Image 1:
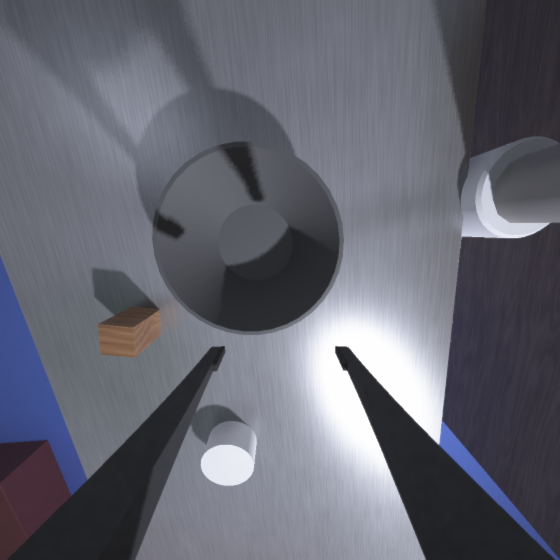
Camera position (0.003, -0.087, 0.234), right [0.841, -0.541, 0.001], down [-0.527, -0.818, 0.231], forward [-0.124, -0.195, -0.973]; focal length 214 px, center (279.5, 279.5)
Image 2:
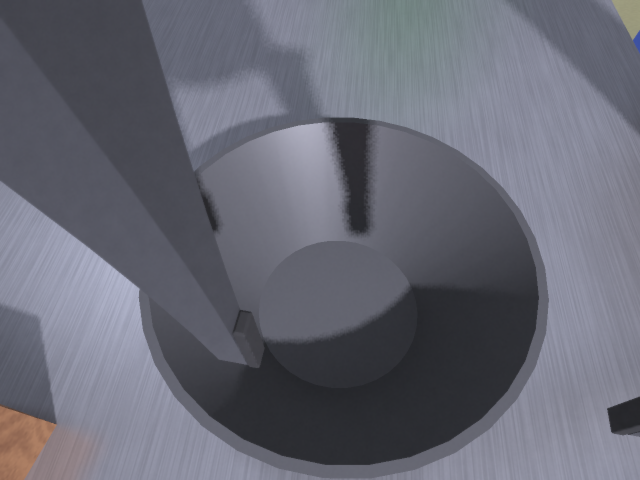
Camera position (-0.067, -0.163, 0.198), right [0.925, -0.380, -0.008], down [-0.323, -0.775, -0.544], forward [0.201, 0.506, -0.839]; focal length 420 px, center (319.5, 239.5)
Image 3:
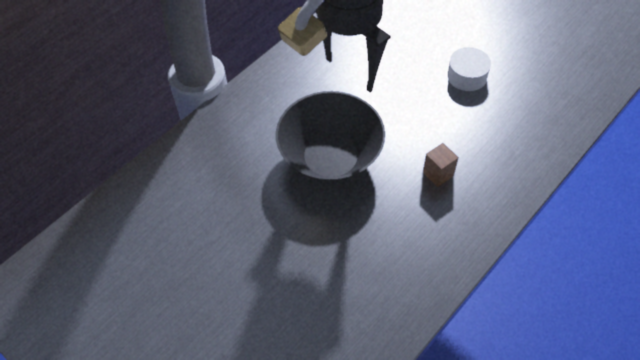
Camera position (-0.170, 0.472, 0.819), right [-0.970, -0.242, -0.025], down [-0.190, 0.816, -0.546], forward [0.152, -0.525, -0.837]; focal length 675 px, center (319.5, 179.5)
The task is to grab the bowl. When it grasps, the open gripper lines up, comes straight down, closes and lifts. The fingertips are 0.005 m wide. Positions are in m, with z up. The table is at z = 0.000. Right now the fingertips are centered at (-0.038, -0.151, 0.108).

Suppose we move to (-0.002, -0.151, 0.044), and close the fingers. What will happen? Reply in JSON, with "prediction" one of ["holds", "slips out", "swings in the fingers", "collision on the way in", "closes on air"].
{"prediction": "swings in the fingers"}

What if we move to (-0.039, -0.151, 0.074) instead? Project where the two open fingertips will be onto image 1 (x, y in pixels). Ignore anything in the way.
(235, 326) and (323, 325)

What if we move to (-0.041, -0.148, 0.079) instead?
(228, 327) and (319, 327)

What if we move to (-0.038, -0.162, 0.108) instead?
(234, 360) and (341, 360)

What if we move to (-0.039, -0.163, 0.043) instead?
(249, 321) and (323, 321)
